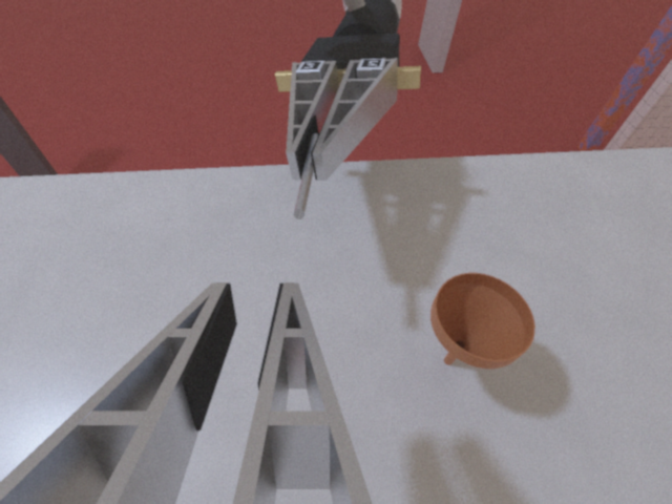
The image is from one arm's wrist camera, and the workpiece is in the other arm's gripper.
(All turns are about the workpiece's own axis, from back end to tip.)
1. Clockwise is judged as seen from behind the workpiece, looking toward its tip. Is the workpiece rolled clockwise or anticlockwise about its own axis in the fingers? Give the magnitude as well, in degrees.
21.9° anticlockwise
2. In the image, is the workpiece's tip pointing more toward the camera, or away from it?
toward
